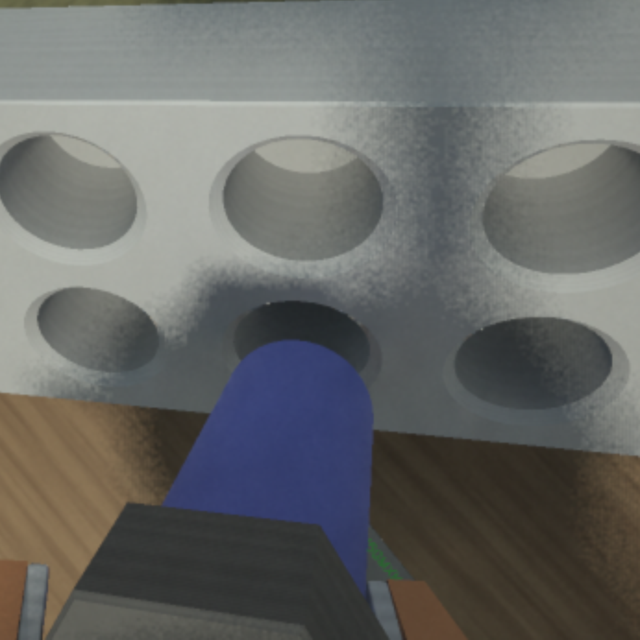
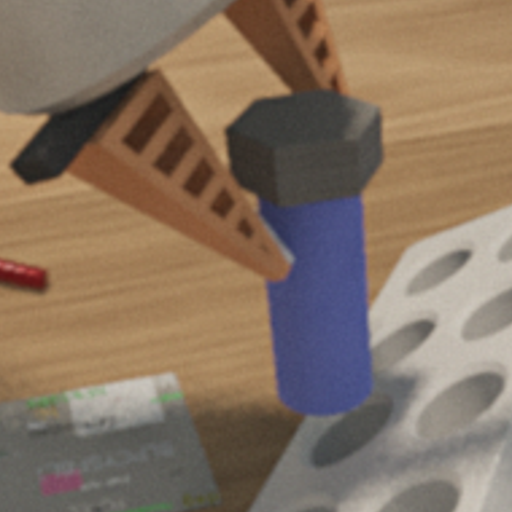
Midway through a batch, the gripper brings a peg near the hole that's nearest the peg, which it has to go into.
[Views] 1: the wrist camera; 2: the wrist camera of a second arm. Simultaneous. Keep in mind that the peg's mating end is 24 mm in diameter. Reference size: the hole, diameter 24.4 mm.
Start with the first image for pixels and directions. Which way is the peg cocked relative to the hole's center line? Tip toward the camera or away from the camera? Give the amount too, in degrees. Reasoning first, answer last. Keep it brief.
If it were straight, the peg would be seen about 54° from end-on
It's seen about 24° from end-on
Its back end leans 54 - 24 = 30° toward the camera, so its tip points away from the camera
Final answer: 30° away

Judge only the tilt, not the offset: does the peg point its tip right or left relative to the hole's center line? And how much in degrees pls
5° right

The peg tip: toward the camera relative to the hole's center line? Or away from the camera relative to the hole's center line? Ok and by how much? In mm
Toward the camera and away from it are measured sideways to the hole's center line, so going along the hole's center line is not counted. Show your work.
The first image: tip at (297, 407), hole at (299, 356)
The second image: tip at (324, 389), hole at (346, 429)
Let g be the gap along the axis, d the offset away from the first image's camera, and s the offset to the right in the first image
s ≈ 0.2 mm
In the first image it looks 8.4 mm out along the axis: 0.77 g + 0.64 d = 8.4
In the second image it looks 1.5 mm across the axis (right is positive): -0.72 d - 0.69 s = 1.5
Solving: g = 12.8 mm, d = -2.3 mm
Final answer: 2.3 mm toward
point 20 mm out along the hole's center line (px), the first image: (293, 452)
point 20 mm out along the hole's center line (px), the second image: (303, 369)
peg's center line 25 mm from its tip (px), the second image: (318, 305)
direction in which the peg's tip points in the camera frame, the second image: [0.08, 0.88, 0.47]
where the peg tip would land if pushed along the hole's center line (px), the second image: (352, 428)
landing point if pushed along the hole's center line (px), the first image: (301, 347)
